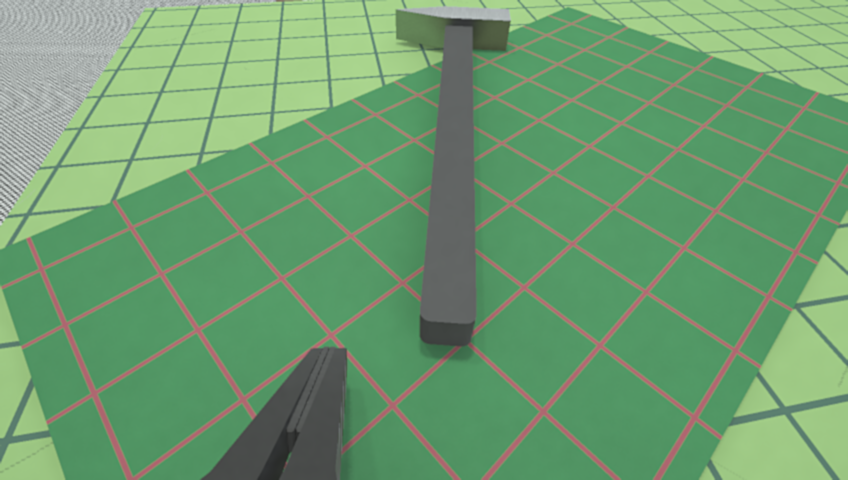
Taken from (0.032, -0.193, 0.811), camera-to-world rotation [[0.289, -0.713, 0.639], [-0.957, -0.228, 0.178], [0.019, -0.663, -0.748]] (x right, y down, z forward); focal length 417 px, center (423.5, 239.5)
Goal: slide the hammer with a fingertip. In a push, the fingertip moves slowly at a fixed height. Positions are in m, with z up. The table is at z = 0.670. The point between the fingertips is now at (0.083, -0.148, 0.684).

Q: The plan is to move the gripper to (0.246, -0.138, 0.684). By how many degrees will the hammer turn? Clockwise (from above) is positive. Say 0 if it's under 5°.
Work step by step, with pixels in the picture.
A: The push goes from (330, 354) to (435, 99).
In the picture, it goes mostly up.
The center of mass is at (461, 40). Projected to the push's height, it's at (461, 35).
The push's line passes through the center of mass.
Pushing up, through the center of mass, slides it with almost no turn.
Answer: 0
